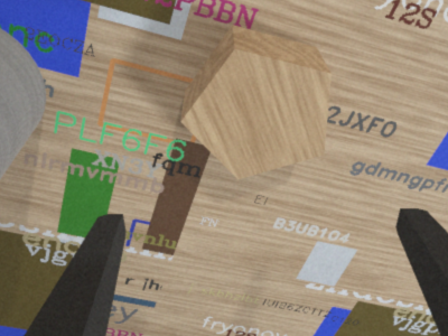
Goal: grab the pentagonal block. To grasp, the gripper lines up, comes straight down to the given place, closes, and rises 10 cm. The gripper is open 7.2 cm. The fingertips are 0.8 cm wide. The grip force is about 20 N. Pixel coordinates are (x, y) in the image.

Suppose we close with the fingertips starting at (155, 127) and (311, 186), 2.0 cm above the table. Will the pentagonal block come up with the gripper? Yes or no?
No
